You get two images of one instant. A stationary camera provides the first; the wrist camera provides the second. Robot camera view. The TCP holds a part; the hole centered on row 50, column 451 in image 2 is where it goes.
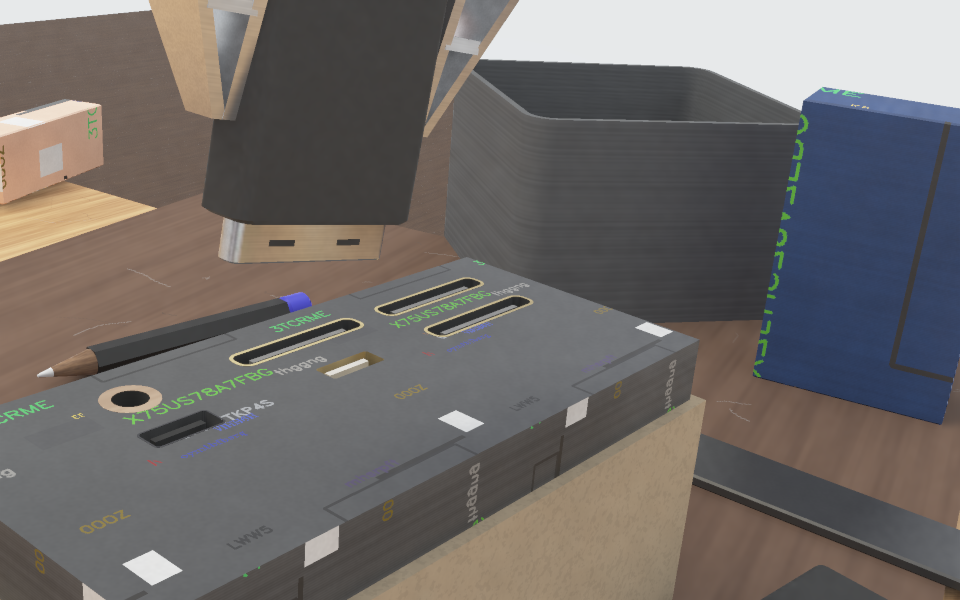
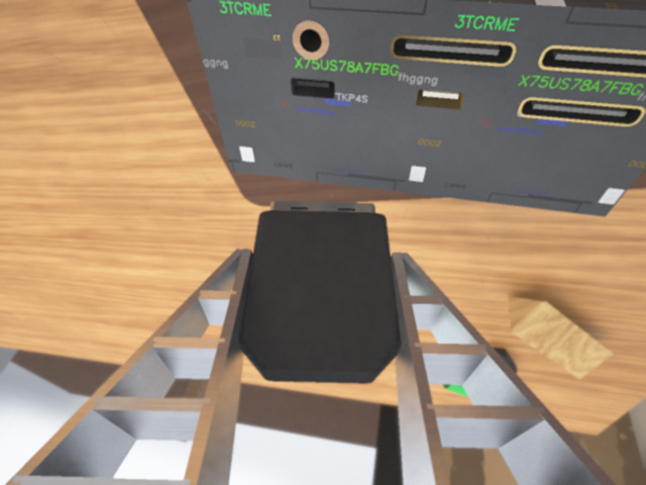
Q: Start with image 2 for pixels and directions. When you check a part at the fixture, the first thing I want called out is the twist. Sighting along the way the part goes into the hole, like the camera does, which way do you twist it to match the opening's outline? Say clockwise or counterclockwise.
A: counterclockwise
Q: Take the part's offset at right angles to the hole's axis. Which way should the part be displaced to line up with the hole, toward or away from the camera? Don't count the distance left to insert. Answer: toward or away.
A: toward
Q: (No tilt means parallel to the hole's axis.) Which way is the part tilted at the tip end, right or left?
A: Left
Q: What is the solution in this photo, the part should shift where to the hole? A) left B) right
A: B
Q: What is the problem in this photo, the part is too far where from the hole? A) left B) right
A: A
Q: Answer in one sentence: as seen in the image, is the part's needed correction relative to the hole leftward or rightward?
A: Its needed correction is rightward.
